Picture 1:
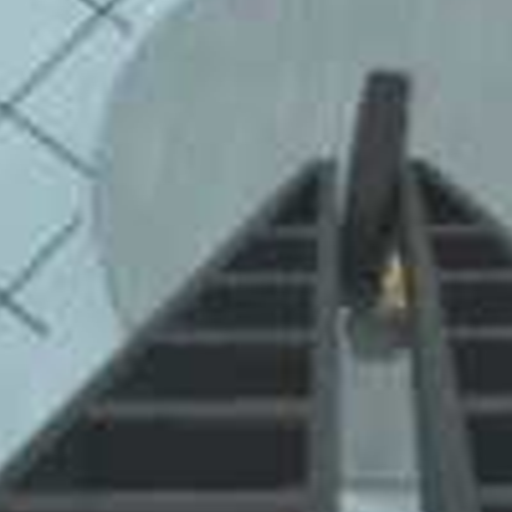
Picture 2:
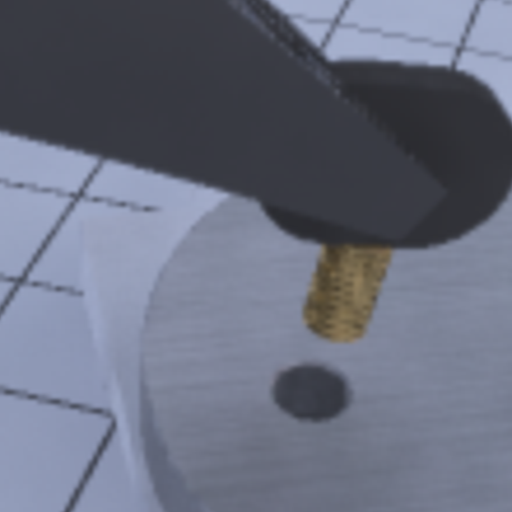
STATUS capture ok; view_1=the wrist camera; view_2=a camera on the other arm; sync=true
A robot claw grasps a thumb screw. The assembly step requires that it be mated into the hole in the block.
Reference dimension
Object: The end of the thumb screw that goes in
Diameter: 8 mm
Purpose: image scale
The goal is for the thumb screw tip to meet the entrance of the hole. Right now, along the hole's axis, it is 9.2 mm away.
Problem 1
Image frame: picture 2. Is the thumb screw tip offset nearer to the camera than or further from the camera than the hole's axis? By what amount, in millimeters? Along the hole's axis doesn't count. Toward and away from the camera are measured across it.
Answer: further, 2.4 mm
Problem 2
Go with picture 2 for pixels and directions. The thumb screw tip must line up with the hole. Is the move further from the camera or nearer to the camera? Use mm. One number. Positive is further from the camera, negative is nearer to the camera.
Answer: -2.4
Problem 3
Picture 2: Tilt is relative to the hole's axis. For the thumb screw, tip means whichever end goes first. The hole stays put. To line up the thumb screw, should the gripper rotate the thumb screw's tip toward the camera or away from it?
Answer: Rotate the tip 9° away from the camera.
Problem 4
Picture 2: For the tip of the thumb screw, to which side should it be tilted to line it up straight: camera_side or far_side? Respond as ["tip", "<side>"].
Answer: ["tip", "far_side"]
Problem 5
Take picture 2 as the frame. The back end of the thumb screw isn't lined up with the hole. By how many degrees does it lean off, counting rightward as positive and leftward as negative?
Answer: +7°
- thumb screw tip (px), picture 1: [372, 289]
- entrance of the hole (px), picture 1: [377, 330]
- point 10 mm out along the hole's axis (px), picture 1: [383, 304]
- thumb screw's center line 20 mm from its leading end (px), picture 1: [374, 202]
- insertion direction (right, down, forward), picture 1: [-0.07, 0.47, 0.88]
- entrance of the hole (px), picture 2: [311, 389]
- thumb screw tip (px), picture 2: [333, 322]
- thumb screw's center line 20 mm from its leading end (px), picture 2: [379, 178]
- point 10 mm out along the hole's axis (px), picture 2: [320, 330]
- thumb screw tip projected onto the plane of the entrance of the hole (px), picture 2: [325, 377]
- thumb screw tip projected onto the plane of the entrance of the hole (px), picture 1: [367, 313]
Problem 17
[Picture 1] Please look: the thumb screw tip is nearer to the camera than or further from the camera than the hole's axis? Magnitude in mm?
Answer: further, 2.0 mm
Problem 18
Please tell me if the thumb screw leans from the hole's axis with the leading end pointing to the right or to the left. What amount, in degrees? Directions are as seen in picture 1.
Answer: right, 6°
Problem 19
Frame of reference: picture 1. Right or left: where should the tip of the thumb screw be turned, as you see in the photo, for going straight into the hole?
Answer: left
